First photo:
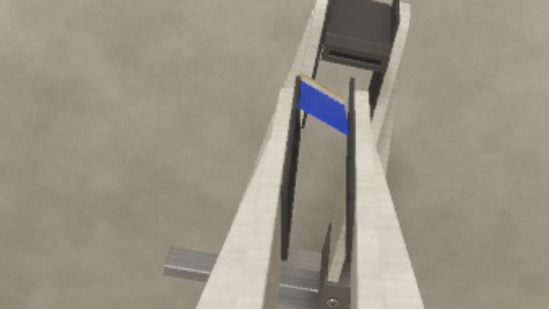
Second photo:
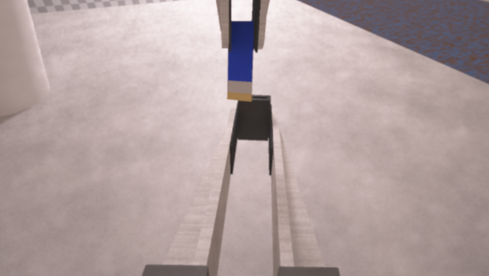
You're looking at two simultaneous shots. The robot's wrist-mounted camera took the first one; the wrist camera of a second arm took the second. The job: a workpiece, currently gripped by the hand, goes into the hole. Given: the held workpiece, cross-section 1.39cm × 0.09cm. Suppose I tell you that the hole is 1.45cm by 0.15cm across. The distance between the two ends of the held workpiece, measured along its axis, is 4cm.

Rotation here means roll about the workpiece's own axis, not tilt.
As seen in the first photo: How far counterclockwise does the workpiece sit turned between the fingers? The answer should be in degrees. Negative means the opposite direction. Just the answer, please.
-28.4
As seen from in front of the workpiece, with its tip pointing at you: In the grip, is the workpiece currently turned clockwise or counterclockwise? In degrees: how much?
Counterclockwise, 28.4 degrees
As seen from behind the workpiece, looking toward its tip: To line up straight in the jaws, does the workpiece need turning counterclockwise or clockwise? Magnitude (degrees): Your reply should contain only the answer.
Counterclockwise, 28.4 degrees
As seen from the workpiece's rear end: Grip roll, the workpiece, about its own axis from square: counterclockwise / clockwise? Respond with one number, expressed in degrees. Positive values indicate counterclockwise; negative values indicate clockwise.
-28.4
